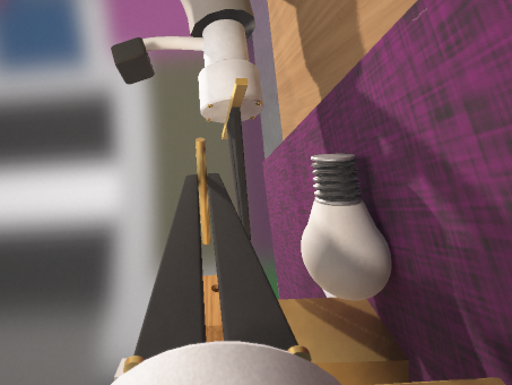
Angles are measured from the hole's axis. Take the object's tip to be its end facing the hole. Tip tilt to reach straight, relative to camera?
10° toward the camera.
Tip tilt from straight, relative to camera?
10° away from the camera.
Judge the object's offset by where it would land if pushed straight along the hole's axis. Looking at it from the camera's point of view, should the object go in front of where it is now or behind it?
behind
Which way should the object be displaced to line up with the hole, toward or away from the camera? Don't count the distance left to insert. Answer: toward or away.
away
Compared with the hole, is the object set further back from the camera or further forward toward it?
Further forward
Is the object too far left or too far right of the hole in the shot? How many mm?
Left, 4 mm
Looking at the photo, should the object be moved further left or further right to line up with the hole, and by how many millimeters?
Further right, 4 mm
